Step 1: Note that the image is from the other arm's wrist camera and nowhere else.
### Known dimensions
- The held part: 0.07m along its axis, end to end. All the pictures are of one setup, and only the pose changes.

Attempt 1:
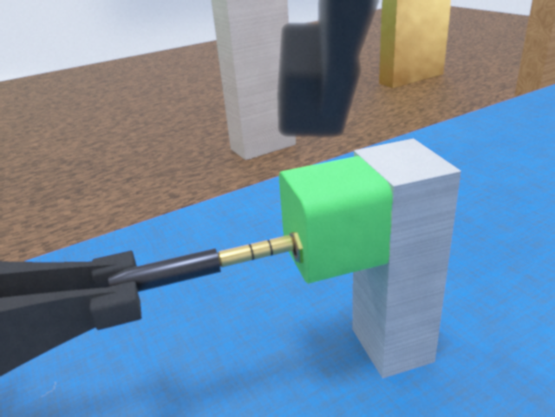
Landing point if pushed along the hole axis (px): (292, 242)
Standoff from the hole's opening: 0.2 mm

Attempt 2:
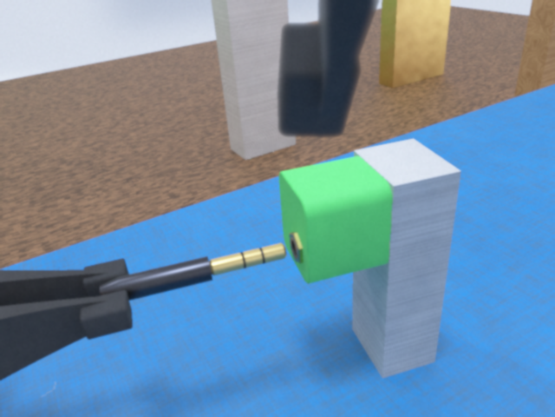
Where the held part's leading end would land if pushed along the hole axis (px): (294, 248)
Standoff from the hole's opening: 3.8 mm

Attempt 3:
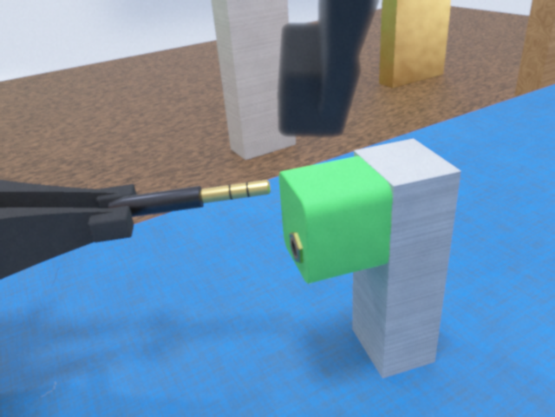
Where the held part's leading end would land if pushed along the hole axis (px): (271, 186)
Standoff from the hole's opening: 0.8 mm

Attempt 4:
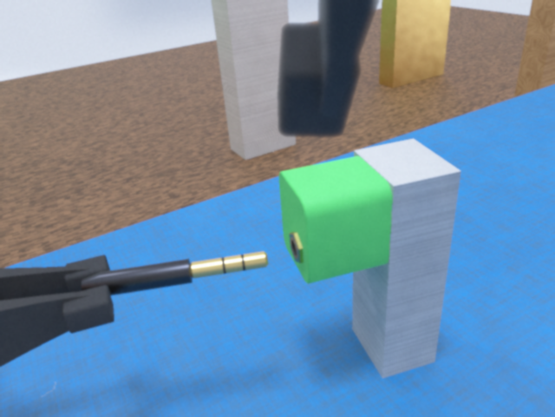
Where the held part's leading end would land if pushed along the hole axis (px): (295, 252)
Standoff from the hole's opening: 11.4 mm
